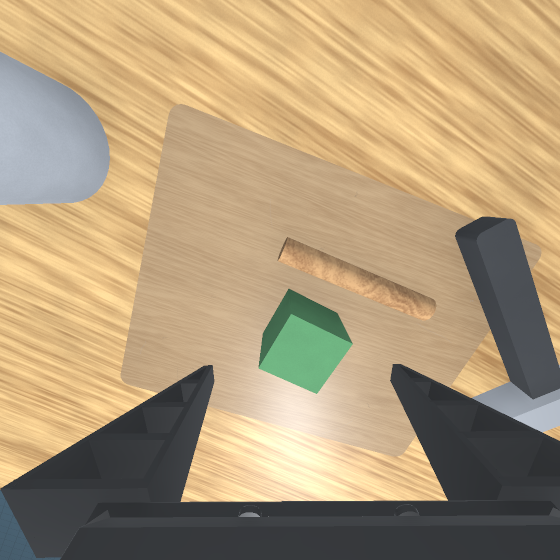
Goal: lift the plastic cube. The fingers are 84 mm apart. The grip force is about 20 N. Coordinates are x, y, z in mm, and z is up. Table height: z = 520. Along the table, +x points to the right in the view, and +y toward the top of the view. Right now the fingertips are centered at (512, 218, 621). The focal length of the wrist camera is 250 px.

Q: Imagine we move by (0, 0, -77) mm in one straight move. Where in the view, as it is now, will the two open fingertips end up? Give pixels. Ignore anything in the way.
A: (238, 306) and (348, 305)

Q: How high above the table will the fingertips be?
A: 24 mm

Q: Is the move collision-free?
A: Yes.
